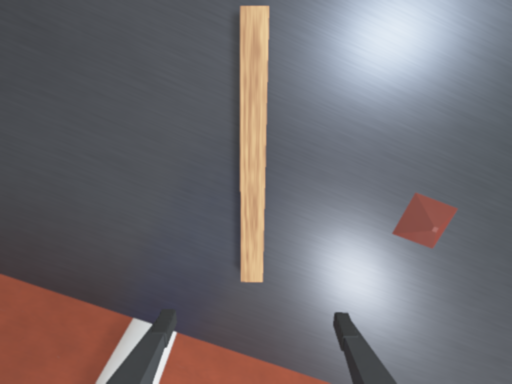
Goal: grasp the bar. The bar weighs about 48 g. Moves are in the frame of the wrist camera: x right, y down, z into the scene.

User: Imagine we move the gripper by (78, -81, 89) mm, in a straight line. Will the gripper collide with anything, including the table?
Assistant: No

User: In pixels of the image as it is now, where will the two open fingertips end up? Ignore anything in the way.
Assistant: (301, 170) and (399, 172)

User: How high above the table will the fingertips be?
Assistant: 37 mm

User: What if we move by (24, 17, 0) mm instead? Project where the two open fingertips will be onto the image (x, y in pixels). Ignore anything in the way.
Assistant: (223, 348) and (380, 351)

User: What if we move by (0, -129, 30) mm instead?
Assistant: (189, 84) and (320, 86)

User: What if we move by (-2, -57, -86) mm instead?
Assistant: (58, 221) and (430, 227)

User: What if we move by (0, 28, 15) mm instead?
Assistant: (184, 353) and (325, 356)
